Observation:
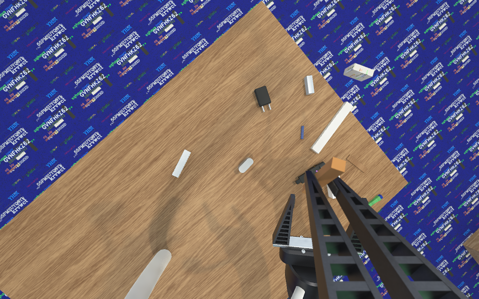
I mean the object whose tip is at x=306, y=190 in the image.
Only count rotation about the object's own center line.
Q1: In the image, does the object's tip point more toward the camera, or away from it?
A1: Away
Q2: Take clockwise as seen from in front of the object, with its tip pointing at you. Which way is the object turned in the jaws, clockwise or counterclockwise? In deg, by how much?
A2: 22 degrees counterclockwise
